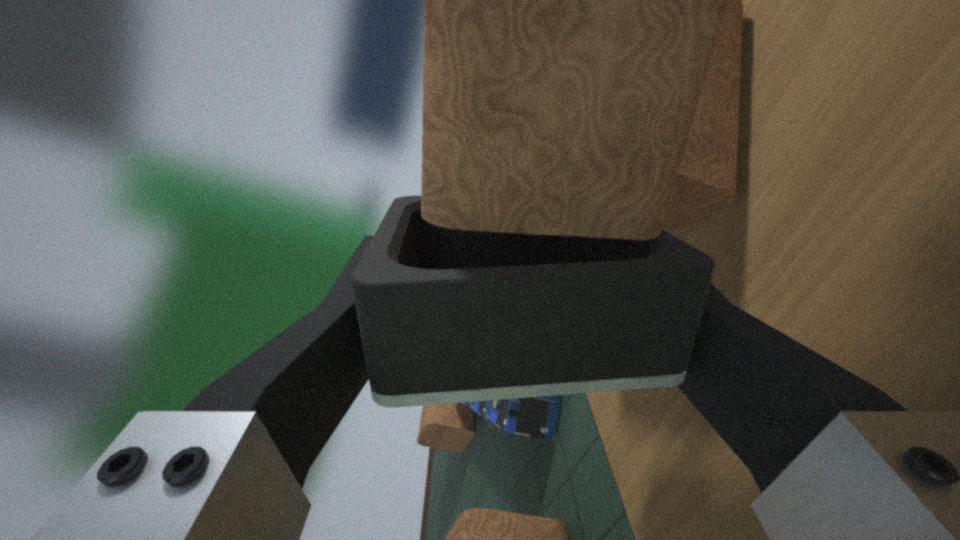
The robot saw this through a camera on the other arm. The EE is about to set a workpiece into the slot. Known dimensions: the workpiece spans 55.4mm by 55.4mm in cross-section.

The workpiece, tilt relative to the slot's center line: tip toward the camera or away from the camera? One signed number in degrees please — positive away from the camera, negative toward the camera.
-1
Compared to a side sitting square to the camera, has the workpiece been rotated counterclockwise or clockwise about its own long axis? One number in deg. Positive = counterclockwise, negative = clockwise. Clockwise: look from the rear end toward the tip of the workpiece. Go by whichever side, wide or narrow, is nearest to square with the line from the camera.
+12
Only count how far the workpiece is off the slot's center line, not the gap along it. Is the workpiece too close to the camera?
No.
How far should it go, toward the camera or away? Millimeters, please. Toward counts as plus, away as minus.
+4.7 mm
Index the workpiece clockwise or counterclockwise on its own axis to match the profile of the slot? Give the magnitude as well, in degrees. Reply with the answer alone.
counterclockwise, 1°
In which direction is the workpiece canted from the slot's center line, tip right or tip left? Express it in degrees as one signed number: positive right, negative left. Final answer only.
-5
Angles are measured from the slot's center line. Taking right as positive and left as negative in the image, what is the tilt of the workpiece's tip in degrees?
-5°
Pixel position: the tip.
(527, 204)
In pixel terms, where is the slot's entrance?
(511, 220)
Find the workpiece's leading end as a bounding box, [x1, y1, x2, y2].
[416, 179, 677, 243]
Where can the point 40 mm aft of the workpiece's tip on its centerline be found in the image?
(549, 34)
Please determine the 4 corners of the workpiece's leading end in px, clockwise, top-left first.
(432, 179), (590, 190), (677, 243), (416, 228)
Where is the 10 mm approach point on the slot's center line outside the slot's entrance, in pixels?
(512, 182)
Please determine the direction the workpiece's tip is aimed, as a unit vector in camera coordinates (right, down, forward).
[-0.08, 0.91, 0.40]
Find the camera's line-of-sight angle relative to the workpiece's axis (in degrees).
77°
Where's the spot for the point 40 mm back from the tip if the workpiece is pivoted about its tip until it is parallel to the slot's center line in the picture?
(533, 34)
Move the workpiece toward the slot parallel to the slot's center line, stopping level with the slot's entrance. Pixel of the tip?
(527, 215)
